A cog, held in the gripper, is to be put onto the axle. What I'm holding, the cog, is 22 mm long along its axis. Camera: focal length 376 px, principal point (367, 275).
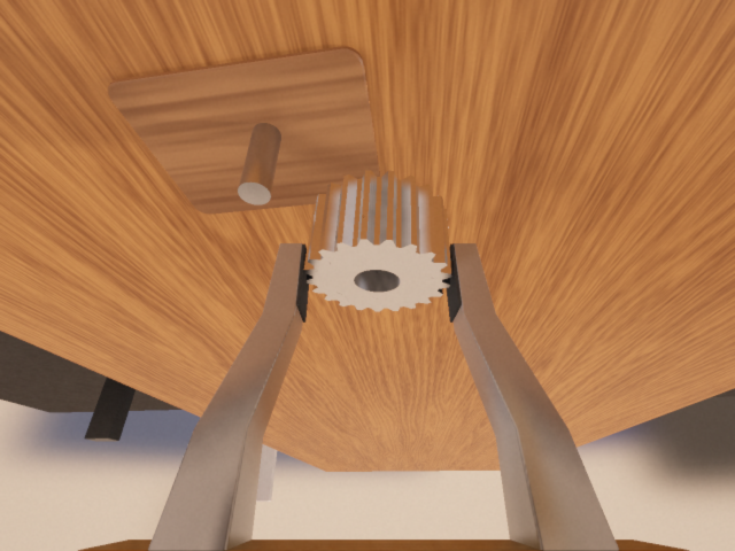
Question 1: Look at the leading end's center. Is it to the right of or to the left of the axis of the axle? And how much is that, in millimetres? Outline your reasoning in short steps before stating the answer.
Leading end at (379, 218), axle at (254, 194)
Gap along the axis ≈ 18.8 mm
Pushed straight on, it lands at (378, 174)
Its miss has a component of 121.6 px to the right
Scale that way ≈ 3.0 px/mm
Offset = 121.6 / 3.0 = 40.5 mm
Answer: right, 40.5 mm
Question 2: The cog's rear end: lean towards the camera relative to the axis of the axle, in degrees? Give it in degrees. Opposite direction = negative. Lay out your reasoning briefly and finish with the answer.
If it were straight, the cog would be seen about 50° from end-on
It's seen about 52° from end-on
Its rear end leans 52 - 50 = 2° further from the camera, so its leading end points nearer to the camera
Answer: -2
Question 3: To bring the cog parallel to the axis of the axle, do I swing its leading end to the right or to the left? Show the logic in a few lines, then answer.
Leading end at (379, 218)
20 mm back along its center line: (377, 276)
If it were straight, that would be at (380, 275)
The difference has a component of 2.9 px to the left
At about 3.58 px/mm, that's 2.9 / 3.58 = 0.8 mm
Its rear end leans asin(0.8 / 20) = 2° that way, so its leading end points to the right
Answer: left
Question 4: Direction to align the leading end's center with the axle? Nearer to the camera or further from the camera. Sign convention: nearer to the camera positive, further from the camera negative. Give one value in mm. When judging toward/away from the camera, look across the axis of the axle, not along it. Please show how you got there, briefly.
Leading end at (379, 218), axle at (254, 194)
Gap along the axis ≈ 18.8 mm
Pushed straight on, it lands at (378, 174)
Its miss has a component of 36.4 px nearer to the camera
Scale that way ≈ 2.14 px/mm
Offset = 36.4 / 2.14 = 17.0 mm
Answer: -17.0
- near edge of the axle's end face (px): (253, 182)
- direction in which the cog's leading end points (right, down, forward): [0.05, -0.87, 0.50]
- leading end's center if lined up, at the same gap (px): (245, 237)
